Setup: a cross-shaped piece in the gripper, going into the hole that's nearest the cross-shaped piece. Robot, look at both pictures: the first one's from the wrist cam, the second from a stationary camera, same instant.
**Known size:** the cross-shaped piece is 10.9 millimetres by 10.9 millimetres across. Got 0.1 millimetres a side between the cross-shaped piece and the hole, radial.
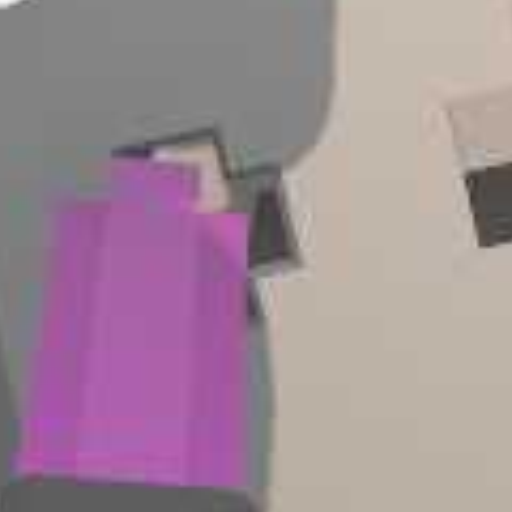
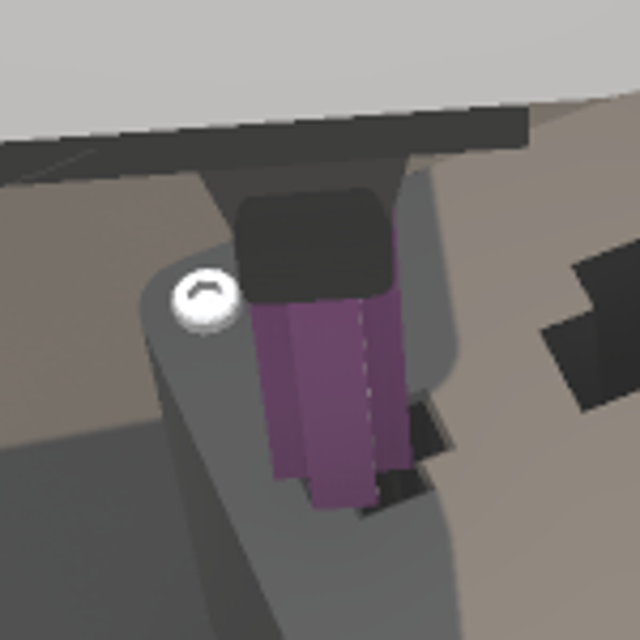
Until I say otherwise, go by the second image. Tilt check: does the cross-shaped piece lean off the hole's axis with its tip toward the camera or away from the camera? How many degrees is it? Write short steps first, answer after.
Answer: Tip at [341, 444]
20 mm back along its center line: [330, 339]
If it were straight, that would be at [315, 295]
The difference has a component of 42.8 px toward the camera
At about 10.68 px/mm, that's 42.8 / 10.68 = 4.0 mm
Its back end leans asin(4.0 / 20) = 12° that way, so its tip points away from the camera
So: away, 12°

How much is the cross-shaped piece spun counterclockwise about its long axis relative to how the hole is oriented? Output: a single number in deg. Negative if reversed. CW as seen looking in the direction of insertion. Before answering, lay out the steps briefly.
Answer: Across its tip, its midline runs from [272, 450] to [410, 438]
Matched to the hole, that would run from [277, 470] to [405, 419]
So it's rolled about 19° clockwise
So: -19

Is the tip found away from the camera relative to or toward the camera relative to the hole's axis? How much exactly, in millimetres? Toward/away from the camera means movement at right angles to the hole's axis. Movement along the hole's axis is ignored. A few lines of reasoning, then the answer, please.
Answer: Tip at [341, 444], hole at [369, 446]
Gap along the axis ≈ 1.3 mm
Pushed straight in, it lands at [343, 454]
Its miss has a component of 3.0 px toward the camera
Scale that way ≈ 10.39 px/mm
Offset = 3.0 / 10.39 = 0.3 mm
So: toward, 0.3 mm

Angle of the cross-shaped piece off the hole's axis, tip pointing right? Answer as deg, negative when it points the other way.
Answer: -2
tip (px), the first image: [150, 247]
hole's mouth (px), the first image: [188, 238]
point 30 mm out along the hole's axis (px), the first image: [156, 356]
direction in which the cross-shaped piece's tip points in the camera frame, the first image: [-0.03, -0.37, 0.93]
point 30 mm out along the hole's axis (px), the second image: [331, 217]
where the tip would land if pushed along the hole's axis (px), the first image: [151, 242]

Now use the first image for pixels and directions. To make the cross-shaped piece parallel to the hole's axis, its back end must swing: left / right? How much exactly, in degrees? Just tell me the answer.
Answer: left, 2°

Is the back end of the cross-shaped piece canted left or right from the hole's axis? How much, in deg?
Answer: right, 2°
